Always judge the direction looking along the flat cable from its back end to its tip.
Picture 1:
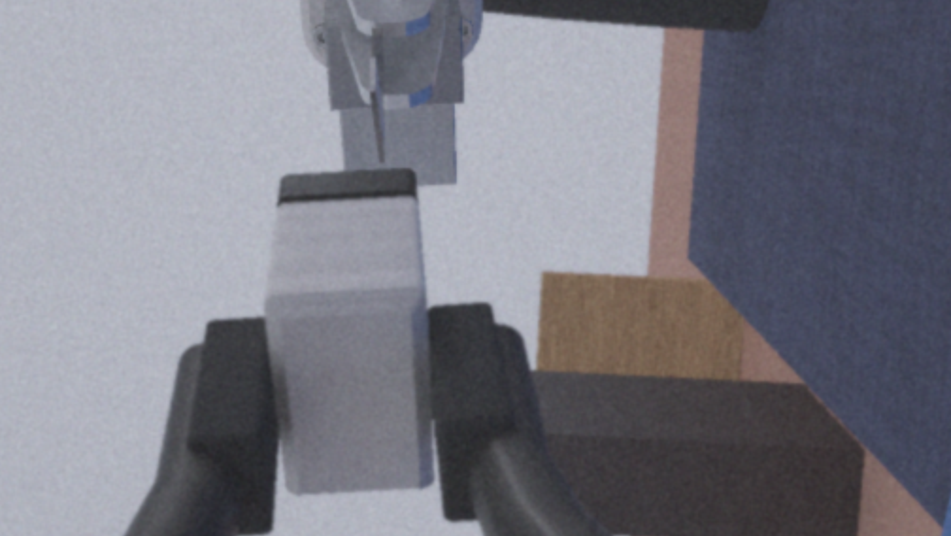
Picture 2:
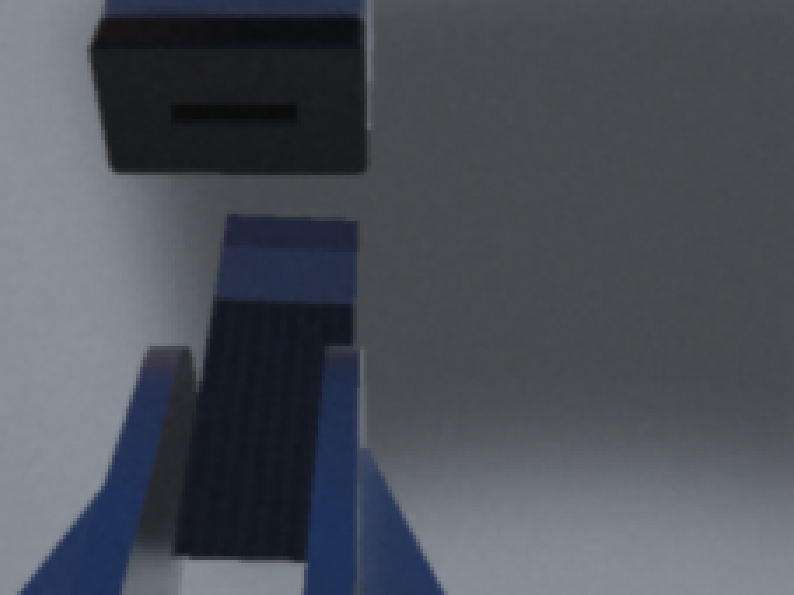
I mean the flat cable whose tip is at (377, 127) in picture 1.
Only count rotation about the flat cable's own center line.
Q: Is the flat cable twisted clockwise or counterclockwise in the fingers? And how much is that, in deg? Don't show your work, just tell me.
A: 4° clockwise
